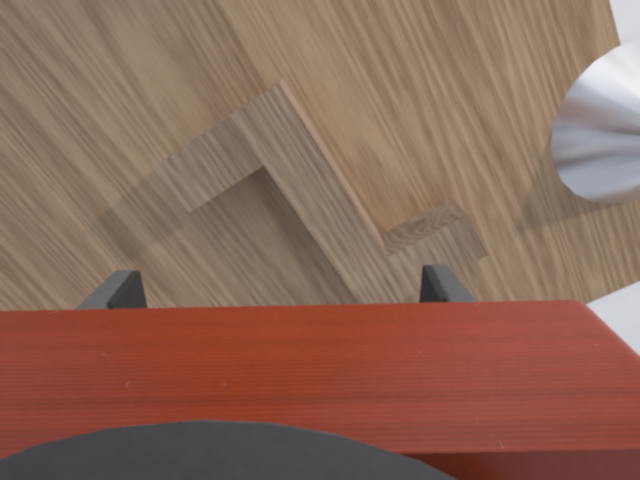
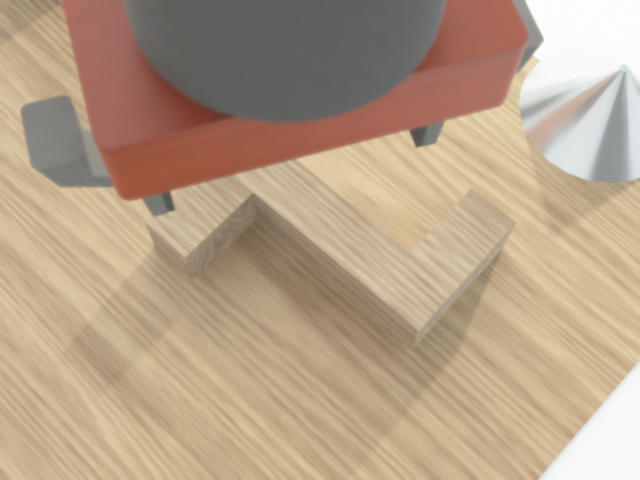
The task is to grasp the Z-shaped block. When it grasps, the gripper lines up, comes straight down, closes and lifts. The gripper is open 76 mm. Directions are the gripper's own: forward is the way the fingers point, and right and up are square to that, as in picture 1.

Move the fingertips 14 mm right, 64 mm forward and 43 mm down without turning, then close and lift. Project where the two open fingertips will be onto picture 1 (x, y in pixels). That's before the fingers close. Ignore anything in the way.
(242, 299) and (410, 296)

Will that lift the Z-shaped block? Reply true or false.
false
